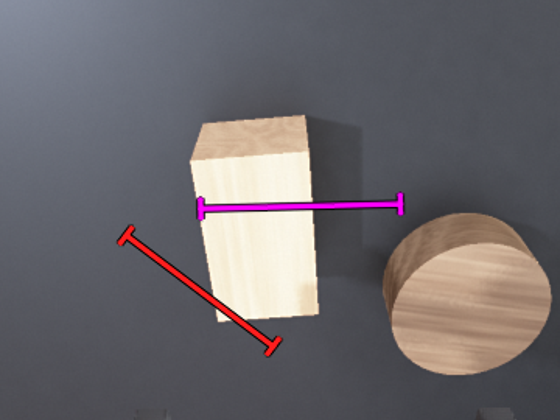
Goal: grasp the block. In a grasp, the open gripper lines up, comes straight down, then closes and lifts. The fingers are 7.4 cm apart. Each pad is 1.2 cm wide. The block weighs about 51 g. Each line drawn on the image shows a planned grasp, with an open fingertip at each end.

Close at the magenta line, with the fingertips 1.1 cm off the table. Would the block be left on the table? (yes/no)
no
